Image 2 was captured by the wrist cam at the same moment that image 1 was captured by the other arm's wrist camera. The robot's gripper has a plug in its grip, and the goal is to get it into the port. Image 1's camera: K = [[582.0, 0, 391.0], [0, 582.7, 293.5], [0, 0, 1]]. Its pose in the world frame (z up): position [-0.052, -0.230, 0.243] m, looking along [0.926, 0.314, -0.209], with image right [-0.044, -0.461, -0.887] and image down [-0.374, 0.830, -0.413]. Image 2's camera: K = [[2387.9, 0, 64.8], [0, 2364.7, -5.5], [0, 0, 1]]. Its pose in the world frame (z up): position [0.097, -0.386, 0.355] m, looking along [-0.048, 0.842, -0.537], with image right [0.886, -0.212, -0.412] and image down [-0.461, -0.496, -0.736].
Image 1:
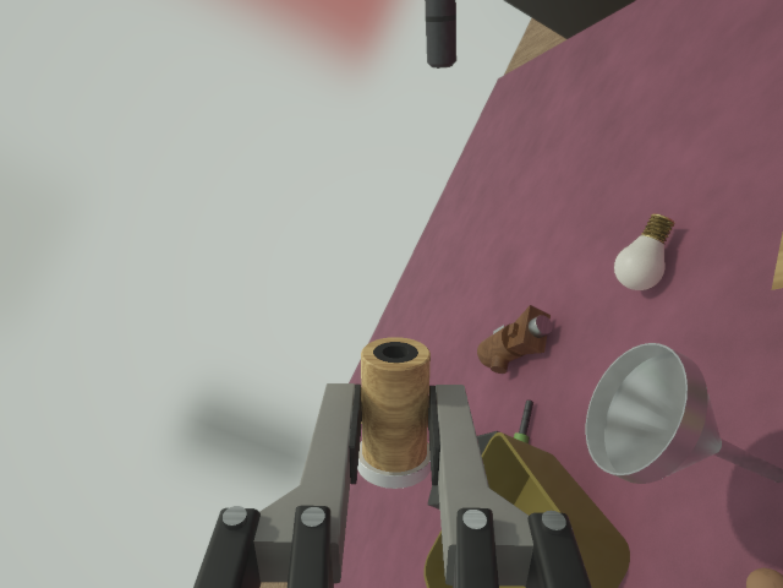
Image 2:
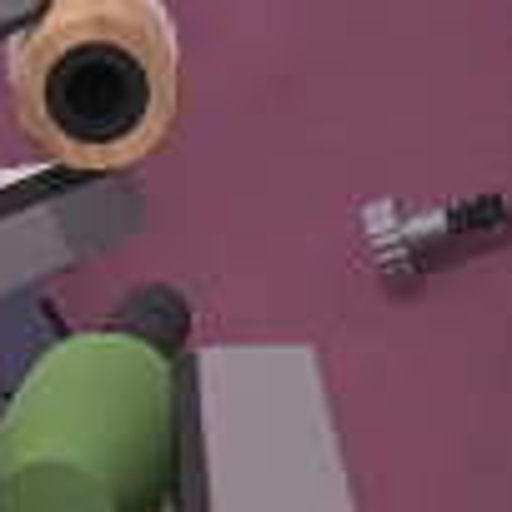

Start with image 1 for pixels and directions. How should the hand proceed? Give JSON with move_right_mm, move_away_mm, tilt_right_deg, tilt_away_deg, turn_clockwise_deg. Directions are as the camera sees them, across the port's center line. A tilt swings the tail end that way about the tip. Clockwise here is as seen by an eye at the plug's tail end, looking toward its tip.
{"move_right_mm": -9.2, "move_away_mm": -0.3, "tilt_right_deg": 4, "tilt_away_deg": 8, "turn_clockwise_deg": 0}
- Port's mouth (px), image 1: [395, 352]
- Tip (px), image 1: [441, 66]
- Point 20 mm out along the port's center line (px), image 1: [396, 279]
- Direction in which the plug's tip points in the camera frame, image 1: [0.07, 0.87, 0.49]
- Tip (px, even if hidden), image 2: [154, 317]
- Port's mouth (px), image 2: [96, 93]
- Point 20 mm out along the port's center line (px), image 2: [99, 121]
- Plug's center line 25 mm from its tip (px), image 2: [114, 397]
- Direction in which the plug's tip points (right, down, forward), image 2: [0.15, -0.09, 0.98]
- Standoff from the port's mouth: 69 mm
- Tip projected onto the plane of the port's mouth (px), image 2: [130, 167]
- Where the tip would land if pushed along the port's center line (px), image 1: [431, 352]
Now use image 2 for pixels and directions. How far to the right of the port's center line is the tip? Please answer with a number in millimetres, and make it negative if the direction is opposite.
4
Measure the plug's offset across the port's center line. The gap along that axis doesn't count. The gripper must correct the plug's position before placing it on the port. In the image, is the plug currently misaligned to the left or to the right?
To the right
